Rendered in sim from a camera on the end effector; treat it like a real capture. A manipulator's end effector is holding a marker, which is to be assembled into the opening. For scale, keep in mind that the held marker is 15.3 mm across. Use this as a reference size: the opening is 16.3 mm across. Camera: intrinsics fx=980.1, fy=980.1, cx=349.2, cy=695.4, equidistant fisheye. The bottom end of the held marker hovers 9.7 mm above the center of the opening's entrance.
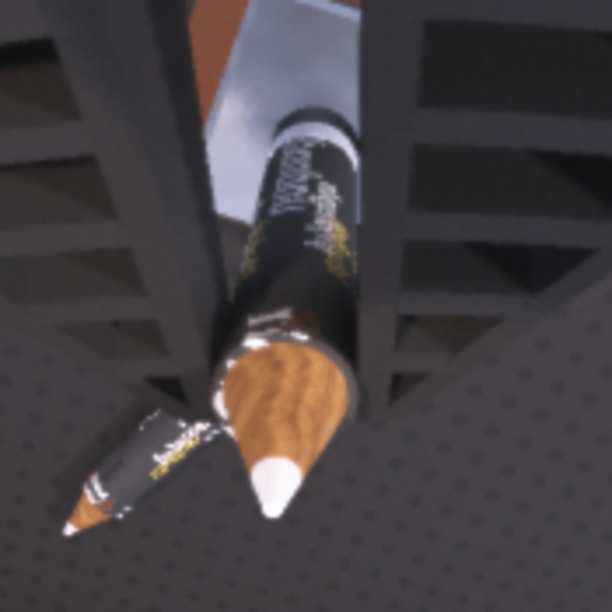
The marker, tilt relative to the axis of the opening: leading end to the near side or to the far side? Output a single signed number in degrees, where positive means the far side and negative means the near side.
0

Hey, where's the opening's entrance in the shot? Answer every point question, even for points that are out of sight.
[314, 147]

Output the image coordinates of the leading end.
[312, 160]

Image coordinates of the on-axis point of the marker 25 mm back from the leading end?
[306, 207]

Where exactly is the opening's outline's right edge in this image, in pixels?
[358, 152]

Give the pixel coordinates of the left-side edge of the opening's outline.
[270, 143]

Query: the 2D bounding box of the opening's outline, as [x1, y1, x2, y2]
[270, 106, 358, 187]

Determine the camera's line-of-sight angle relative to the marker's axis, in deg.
17

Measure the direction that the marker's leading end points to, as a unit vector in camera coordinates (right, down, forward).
[0.00, -0.75, 0.66]

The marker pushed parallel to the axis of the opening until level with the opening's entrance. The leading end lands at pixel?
[314, 146]

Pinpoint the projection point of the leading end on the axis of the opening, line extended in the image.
[312, 162]

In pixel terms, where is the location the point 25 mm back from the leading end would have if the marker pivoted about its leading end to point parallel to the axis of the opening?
[307, 207]
